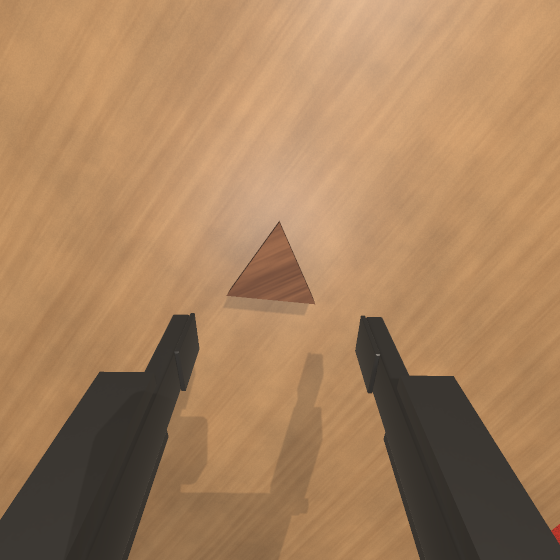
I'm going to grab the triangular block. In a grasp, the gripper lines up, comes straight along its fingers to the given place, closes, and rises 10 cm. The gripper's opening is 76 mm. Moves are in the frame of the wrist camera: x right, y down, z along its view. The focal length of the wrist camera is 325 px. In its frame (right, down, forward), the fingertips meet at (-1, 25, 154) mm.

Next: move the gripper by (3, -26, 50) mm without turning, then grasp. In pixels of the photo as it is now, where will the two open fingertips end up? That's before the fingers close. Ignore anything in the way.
(222, 277) and (343, 278)

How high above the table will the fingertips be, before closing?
8 mm

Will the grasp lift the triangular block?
Yes

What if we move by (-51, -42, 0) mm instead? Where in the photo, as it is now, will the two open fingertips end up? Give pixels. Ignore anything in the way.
(89, 243) and (250, 245)

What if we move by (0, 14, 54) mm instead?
(218, 339) and (337, 340)

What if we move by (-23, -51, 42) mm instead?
(176, 236) and (303, 237)
